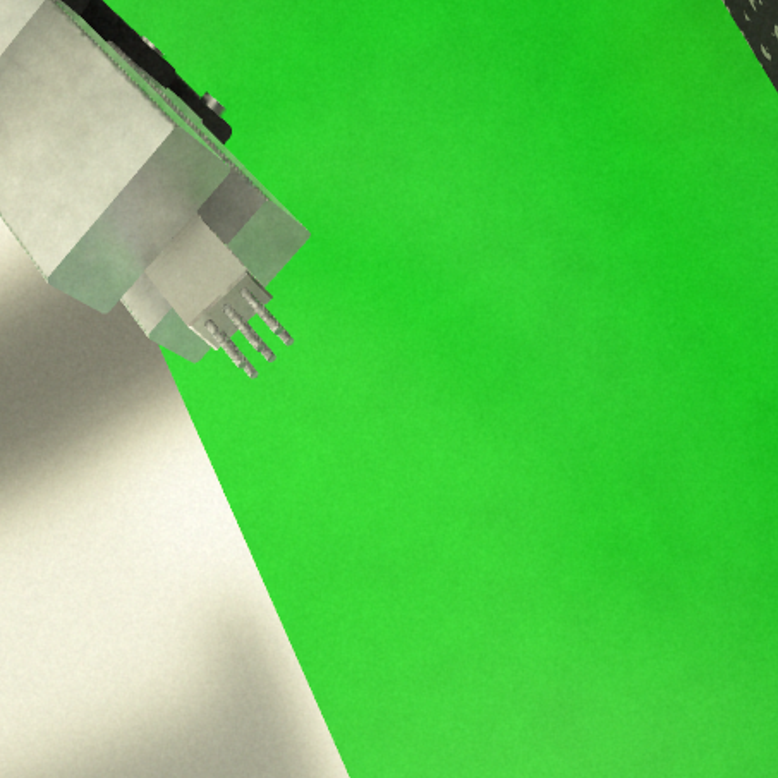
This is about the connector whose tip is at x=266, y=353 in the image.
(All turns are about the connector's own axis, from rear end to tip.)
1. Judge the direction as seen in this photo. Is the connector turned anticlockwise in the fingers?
no
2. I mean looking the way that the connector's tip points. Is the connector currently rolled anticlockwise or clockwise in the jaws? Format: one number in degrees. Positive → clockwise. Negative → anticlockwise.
-7
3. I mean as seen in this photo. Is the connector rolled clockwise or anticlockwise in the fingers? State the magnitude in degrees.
7 deg clockwise
